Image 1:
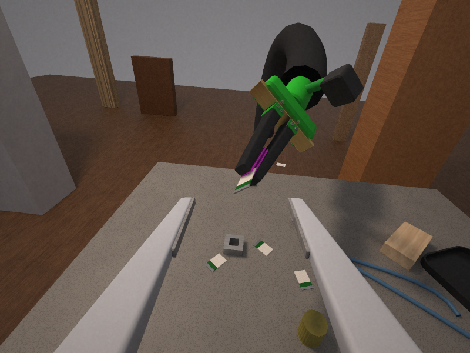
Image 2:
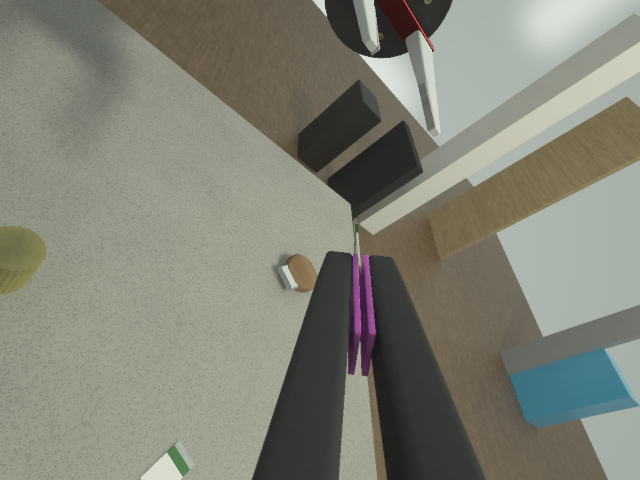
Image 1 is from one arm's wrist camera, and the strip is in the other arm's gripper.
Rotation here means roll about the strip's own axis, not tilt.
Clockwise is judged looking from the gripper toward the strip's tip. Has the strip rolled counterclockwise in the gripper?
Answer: Yes

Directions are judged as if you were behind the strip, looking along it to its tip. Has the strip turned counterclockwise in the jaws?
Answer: Yes

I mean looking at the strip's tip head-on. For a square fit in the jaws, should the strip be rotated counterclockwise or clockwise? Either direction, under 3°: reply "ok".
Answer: Counterclockwise
